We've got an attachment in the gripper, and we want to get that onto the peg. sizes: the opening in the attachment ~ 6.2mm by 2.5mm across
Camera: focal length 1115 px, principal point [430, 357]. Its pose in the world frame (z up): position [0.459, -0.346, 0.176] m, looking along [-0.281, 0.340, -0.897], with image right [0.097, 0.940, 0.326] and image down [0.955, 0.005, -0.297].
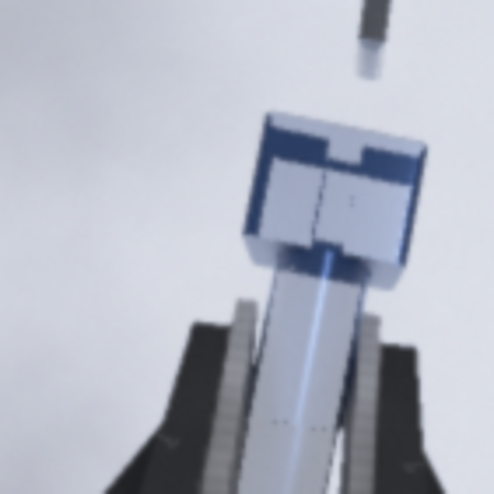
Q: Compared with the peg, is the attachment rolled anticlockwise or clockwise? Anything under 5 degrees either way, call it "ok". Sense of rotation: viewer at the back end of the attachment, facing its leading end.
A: ok
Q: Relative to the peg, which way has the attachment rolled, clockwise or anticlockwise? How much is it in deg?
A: clockwise, 1.3 degrees
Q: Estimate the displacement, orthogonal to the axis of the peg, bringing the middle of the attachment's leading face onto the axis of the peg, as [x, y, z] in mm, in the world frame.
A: [0.2, 0.8, 0.9]
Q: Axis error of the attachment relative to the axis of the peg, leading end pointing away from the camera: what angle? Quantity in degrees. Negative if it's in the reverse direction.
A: -9.7
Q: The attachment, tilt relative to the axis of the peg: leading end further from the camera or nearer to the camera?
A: nearer
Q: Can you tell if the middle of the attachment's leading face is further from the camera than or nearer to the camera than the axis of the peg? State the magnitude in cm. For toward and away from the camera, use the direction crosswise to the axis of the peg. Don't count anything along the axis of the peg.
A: further, 0.1 cm
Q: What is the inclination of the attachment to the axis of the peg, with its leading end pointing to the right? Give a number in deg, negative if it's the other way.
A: 3.1
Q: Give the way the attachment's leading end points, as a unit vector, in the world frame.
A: [-0.94, 0.19, 0.28]
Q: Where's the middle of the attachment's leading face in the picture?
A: [345, 151]
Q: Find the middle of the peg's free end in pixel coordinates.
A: [369, 65]
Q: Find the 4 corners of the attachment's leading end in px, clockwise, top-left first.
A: [265, 107], [430, 141], [411, 187], [273, 160]
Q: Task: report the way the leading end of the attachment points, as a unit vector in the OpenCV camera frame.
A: [0.18, -0.98, 0.08]
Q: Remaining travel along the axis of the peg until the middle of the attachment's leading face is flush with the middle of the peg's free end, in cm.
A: 0.7 cm
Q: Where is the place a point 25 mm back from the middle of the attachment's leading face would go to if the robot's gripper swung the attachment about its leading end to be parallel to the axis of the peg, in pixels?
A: [302, 470]
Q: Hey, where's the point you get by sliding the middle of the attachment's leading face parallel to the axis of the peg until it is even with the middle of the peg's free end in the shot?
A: [356, 67]
